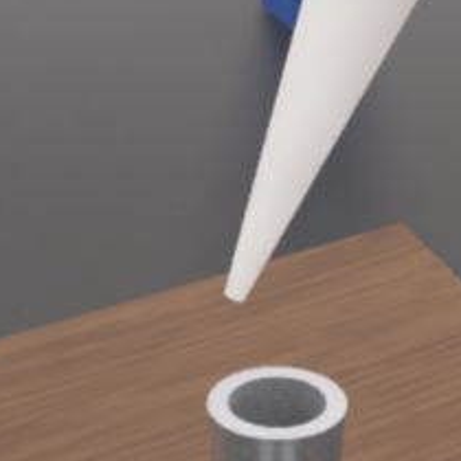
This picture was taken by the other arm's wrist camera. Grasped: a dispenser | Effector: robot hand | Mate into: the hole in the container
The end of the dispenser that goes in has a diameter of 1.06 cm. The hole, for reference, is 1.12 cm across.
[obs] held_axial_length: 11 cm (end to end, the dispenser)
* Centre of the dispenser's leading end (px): x=234, y=296
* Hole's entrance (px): x=277, y=401
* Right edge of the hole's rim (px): x=327, y=401
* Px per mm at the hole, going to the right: 9.0
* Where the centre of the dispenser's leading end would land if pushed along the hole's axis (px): x=235, y=387
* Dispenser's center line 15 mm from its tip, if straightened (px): x=232, y=151
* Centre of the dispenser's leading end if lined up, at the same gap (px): x=278, y=309
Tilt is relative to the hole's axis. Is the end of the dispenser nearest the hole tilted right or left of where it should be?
left
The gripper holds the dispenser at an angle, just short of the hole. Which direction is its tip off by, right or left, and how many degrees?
Left, 22.6 degrees
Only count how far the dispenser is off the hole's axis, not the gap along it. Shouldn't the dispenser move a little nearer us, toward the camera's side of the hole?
Yes
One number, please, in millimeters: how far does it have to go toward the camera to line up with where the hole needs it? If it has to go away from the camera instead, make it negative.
+3.1 mm
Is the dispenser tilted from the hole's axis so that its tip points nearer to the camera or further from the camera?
Nearer
